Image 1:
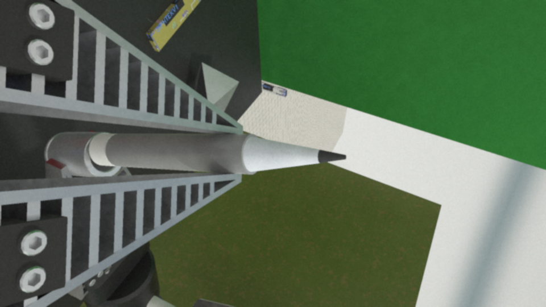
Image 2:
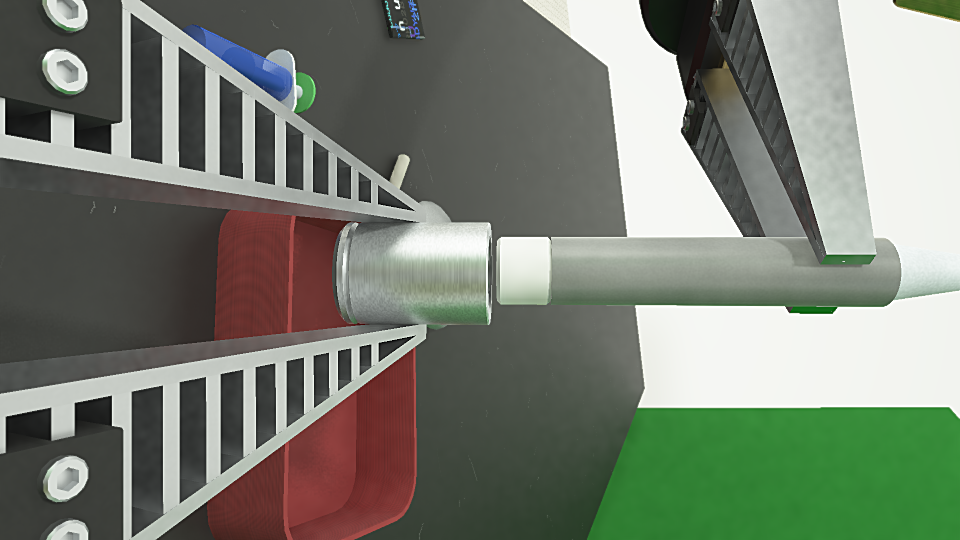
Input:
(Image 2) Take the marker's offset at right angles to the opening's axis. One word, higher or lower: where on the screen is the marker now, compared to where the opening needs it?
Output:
higher
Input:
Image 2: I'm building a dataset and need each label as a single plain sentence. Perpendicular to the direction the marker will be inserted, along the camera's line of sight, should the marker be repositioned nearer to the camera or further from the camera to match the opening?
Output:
It should be repositioned nearer to the camera.
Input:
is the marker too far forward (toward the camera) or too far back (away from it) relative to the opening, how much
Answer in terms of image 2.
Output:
too far back, 4.9 mm
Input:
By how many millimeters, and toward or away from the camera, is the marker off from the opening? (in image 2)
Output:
4.9 mm away from the camera.
